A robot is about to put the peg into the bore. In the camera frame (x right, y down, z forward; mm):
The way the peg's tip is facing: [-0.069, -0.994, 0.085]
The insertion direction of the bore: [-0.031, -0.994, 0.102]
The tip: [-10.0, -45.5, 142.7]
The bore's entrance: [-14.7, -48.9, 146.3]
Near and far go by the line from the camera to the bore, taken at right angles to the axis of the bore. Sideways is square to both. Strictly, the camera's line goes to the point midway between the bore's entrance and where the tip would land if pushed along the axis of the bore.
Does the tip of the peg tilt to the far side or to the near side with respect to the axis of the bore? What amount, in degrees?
0.8° to the near side

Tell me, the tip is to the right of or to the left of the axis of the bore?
Right

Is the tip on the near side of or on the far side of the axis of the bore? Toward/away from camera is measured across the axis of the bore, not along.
Near side

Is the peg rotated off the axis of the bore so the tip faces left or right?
Left
